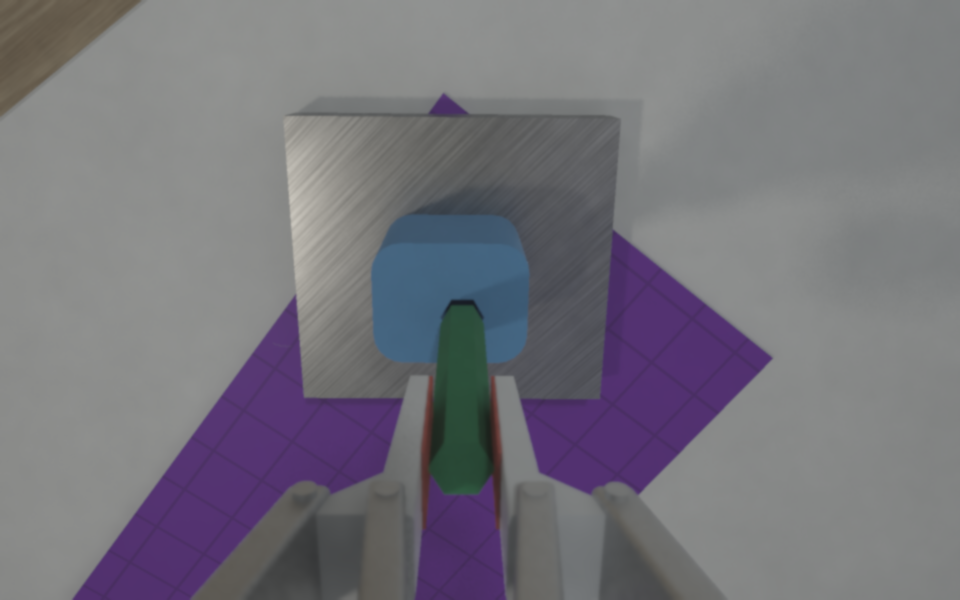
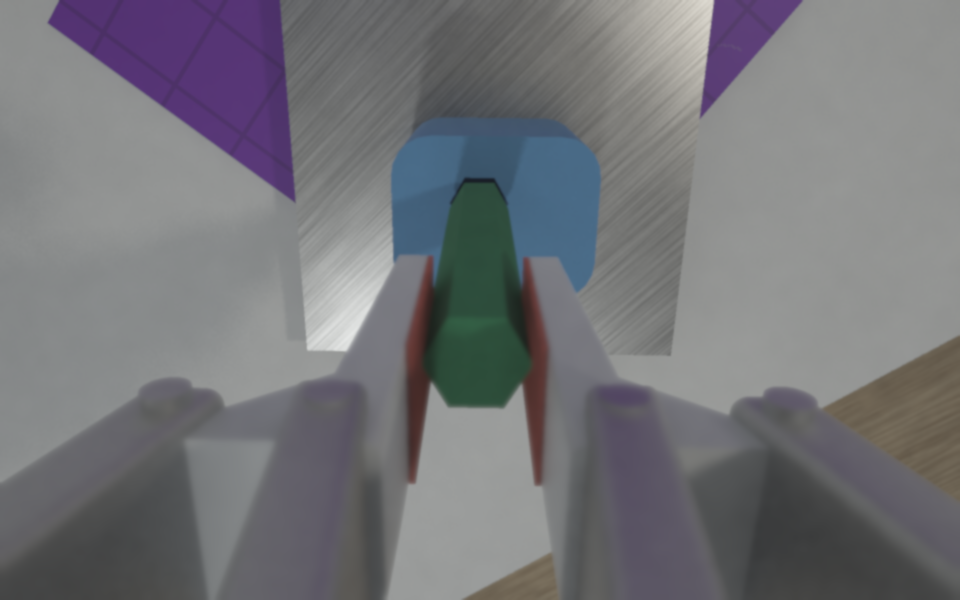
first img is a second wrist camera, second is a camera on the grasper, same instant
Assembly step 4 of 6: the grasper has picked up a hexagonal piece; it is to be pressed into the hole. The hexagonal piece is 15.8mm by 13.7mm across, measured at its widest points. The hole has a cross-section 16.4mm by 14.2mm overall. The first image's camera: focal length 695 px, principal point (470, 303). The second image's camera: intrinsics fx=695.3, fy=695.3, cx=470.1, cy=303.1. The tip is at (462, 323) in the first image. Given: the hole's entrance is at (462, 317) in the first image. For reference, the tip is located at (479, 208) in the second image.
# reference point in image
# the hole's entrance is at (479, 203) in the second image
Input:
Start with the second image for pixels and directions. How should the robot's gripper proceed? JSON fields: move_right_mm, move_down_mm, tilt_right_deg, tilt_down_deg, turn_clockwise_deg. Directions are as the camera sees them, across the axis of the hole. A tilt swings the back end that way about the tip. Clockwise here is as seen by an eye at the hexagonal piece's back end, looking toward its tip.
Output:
{"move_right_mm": 0.0, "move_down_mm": 0.0, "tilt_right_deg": 0, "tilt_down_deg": 0, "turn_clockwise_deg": 0}
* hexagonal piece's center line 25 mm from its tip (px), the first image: (462, 349)
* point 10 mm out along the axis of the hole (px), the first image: (462, 327)
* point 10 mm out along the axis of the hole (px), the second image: (478, 211)
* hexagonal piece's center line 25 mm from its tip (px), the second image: (478, 231)
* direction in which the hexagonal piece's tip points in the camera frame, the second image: [0.01, -0.35, 0.94]
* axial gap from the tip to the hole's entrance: 6.3 mm
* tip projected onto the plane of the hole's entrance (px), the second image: (479, 203)
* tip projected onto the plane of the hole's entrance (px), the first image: (462, 317)
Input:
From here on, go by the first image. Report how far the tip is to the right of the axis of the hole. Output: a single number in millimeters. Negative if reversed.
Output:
0.0
